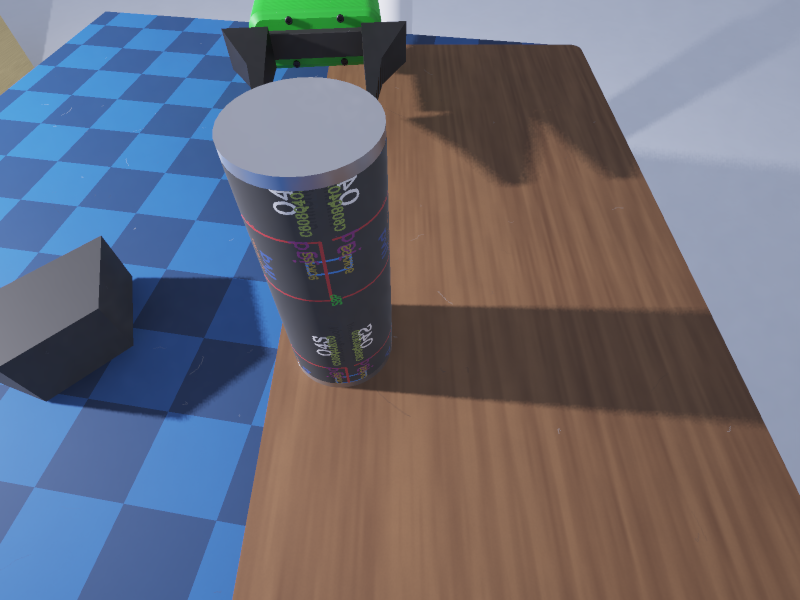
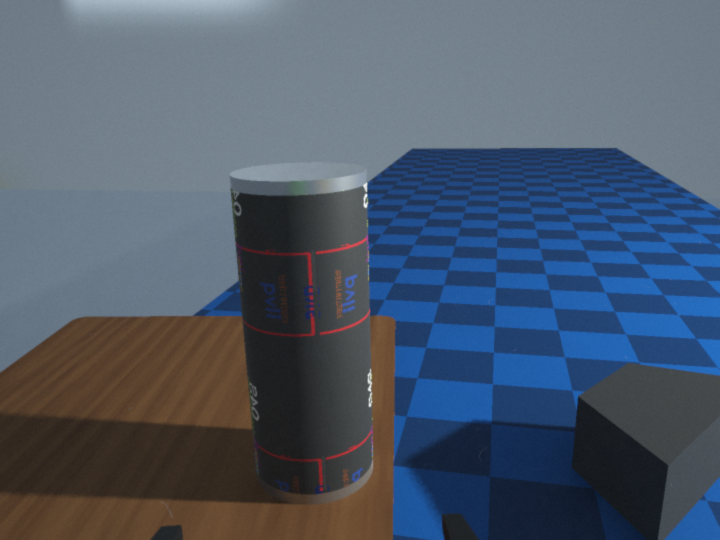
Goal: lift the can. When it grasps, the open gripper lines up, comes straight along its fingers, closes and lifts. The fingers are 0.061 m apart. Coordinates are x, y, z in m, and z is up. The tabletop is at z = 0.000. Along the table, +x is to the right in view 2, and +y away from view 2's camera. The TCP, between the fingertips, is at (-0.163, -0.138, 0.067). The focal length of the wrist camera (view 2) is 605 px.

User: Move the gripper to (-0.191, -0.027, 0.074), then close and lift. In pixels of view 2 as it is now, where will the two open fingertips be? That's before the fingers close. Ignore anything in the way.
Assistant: (187, 324) and (337, 318)

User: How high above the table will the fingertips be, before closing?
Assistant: 0.074 m

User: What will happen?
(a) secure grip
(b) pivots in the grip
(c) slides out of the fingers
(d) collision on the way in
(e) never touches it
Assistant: d

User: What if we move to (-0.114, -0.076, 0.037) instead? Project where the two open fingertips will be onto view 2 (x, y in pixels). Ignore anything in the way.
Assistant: (381, 473) and (556, 466)

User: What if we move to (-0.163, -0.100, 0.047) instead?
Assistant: (224, 496) and (425, 488)
